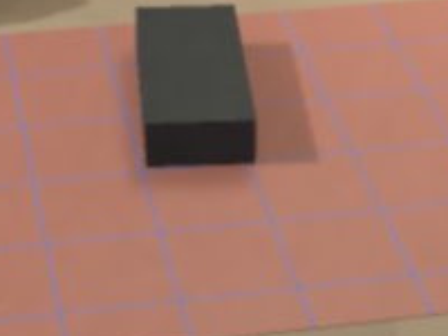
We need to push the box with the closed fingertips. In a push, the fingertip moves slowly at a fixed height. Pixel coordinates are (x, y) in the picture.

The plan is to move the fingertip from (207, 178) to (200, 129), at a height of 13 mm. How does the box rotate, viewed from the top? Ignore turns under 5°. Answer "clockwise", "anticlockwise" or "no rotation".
no rotation
